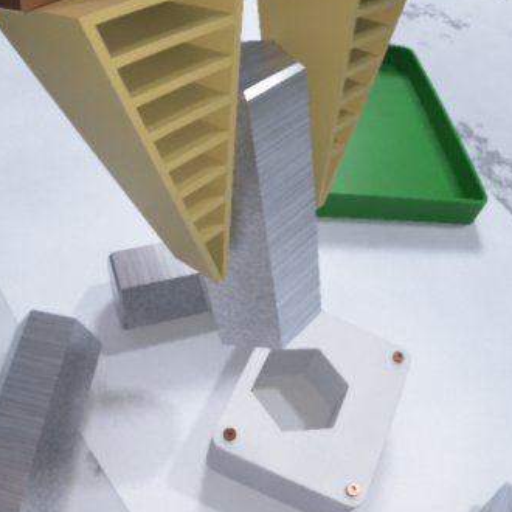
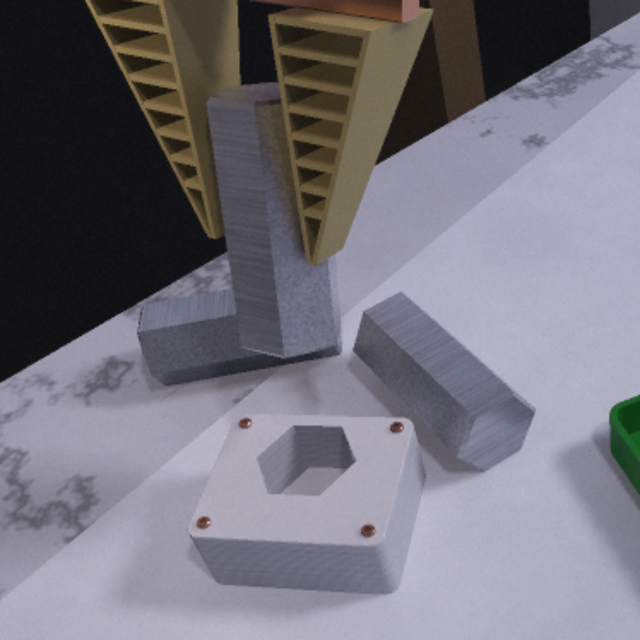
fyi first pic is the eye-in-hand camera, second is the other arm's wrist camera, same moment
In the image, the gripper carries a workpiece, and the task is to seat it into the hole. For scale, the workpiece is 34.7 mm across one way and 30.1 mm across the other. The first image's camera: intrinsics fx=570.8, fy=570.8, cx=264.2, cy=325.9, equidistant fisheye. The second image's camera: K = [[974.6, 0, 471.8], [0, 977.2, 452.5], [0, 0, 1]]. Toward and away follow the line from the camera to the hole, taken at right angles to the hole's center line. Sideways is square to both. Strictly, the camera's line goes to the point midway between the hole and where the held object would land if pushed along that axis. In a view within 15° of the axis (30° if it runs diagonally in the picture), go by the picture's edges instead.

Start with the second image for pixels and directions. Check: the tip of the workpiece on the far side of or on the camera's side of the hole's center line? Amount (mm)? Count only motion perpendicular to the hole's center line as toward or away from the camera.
18.6 mm to the far side
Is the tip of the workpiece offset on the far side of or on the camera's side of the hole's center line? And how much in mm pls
18.6 mm to the far side
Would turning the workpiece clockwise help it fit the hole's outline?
No.
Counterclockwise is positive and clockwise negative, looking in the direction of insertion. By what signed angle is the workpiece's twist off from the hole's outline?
-19°
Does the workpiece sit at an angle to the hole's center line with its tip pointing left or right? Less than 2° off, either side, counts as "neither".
Left
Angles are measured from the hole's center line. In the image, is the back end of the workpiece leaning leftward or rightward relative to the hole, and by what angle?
Rightward, 12°
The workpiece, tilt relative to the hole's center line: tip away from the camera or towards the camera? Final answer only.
Towards
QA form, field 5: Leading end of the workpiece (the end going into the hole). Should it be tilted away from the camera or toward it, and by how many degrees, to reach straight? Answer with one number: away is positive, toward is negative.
15°
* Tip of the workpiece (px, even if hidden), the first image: (263, 310)
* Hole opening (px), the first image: (301, 388)
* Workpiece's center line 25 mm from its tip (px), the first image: (252, 246)
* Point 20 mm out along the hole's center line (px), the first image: (315, 362)
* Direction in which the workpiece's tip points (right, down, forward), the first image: [0.11, 0.65, 0.75]
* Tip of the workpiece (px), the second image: (292, 338)
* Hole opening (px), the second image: (305, 459)
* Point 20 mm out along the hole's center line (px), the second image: (290, 418)
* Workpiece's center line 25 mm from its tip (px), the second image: (284, 264)
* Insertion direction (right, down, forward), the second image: [0.13, 0.66, 0.74]
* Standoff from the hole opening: 35.9 mm
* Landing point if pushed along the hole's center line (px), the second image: (319, 414)
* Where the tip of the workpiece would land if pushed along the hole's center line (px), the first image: (245, 364)
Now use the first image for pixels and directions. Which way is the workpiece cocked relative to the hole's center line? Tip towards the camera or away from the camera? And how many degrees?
4° towards
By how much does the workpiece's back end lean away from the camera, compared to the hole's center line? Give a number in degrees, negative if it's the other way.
4
